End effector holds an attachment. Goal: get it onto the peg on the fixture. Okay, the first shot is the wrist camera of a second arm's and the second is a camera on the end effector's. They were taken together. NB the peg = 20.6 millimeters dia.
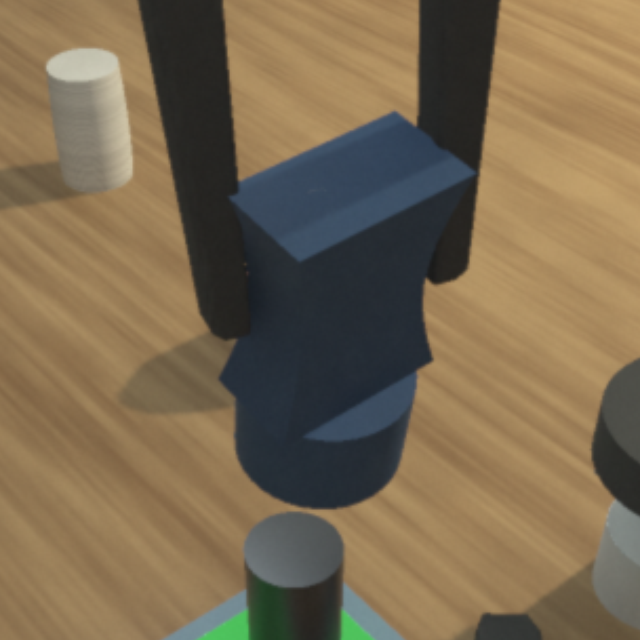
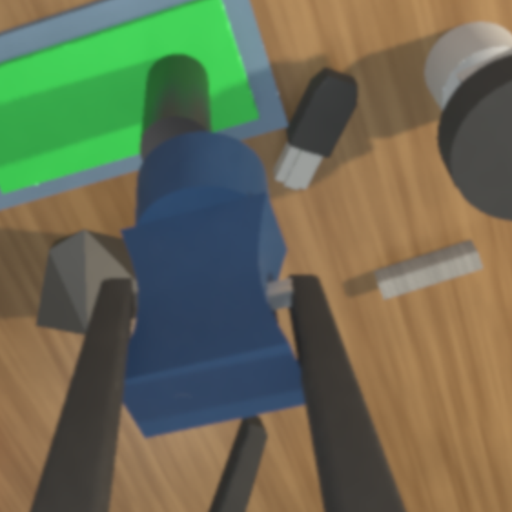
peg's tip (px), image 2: (176, 149)
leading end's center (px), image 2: (201, 183)
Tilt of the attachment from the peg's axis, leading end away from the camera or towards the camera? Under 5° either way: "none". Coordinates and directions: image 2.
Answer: towards
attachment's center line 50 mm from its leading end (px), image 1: (342, 245)
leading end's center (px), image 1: (318, 442)
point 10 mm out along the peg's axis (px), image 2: (175, 167)
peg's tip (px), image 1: (293, 548)
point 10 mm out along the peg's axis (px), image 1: (293, 515)
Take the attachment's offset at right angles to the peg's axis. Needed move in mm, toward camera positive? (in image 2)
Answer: -3.6 mm
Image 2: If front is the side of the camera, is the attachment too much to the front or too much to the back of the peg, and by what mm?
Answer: Too much to the front, 3.6 mm.
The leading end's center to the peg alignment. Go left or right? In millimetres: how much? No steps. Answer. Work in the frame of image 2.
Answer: left, 6.6 mm
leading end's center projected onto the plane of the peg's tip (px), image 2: (199, 137)
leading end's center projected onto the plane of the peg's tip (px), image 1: (317, 527)
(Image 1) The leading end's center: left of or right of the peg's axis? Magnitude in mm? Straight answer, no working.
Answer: right, 4.9 mm
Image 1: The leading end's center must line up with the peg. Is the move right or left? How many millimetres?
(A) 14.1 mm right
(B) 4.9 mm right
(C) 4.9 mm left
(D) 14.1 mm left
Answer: C
